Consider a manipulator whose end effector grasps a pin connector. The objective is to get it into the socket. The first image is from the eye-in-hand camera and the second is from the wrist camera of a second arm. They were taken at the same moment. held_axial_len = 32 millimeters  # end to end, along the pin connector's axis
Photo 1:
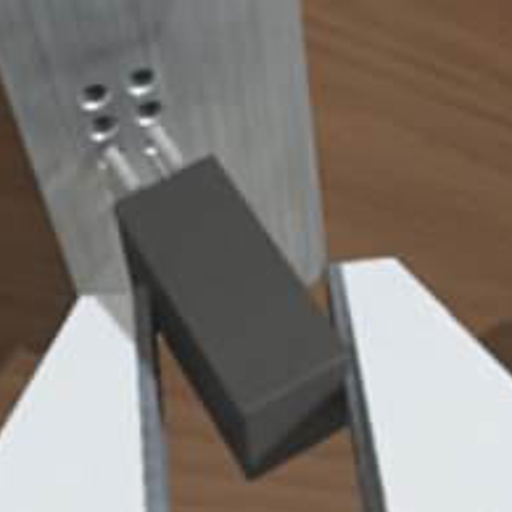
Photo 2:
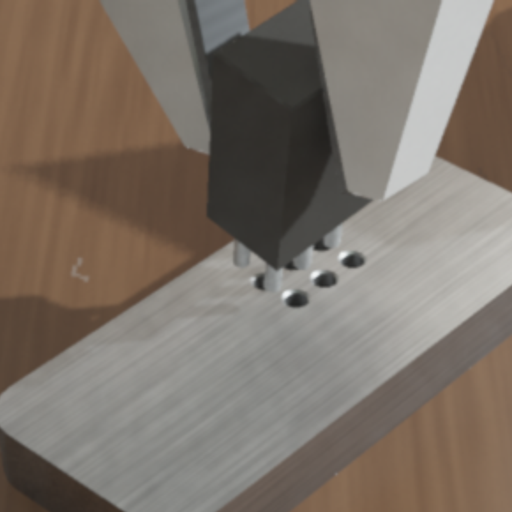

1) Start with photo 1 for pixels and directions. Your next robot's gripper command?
Tilt the pin connector's back end 11° left and 6° towards the camera, pivoting on its leading end. Shift the pin connector 1 mm right and 3 mm towards the camera. Then push it straight in.
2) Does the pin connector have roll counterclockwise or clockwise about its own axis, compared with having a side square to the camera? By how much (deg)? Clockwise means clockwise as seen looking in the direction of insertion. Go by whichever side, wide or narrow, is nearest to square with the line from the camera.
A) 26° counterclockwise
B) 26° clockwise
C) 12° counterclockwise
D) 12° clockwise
D
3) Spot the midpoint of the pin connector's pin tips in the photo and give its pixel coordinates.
[136, 169]
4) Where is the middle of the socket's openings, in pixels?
[126, 119]
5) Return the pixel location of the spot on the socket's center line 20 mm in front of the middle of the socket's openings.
[182, 270]
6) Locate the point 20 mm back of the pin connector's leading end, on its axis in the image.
[232, 318]
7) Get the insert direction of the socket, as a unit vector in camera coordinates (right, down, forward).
[-0.28, -0.68, 0.68]
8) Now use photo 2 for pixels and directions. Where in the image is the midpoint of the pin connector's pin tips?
[286, 251]
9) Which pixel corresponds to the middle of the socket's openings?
[308, 270]
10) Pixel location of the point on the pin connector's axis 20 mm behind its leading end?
[299, 128]
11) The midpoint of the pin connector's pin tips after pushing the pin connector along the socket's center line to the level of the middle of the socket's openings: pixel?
[287, 280]
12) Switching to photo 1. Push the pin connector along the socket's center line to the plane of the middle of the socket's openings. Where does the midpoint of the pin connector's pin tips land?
[125, 140]
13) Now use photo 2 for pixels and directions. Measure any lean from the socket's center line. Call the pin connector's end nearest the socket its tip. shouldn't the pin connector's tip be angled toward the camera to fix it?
yes
